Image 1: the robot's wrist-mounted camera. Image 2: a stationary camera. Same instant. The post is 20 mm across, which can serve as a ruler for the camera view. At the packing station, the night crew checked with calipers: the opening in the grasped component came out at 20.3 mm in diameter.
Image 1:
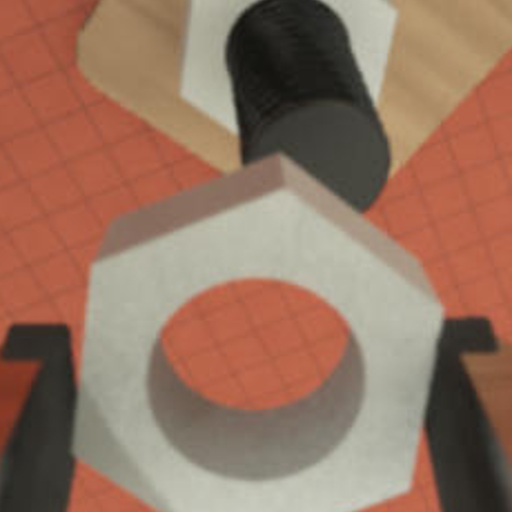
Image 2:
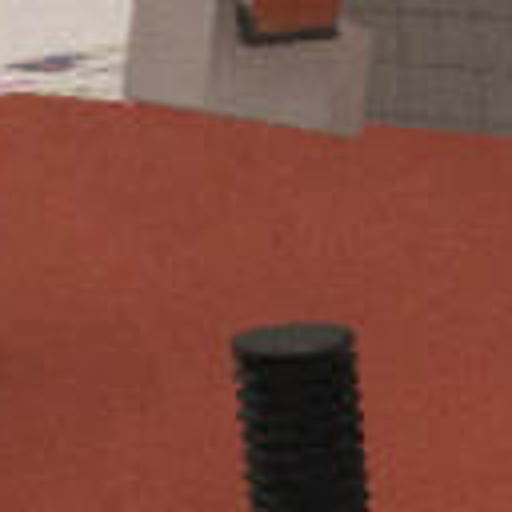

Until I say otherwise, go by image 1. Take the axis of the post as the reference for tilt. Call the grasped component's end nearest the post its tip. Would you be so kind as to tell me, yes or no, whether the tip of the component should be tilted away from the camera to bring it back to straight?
No
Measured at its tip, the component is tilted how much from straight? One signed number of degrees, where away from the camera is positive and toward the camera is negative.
+16°
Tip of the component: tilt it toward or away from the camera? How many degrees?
Toward, 16°
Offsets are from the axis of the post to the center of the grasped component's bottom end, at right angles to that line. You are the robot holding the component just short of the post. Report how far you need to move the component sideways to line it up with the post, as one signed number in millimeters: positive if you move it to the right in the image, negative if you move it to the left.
+10.8 mm
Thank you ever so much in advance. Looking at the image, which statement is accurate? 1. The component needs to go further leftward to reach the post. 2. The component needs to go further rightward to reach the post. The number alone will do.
2
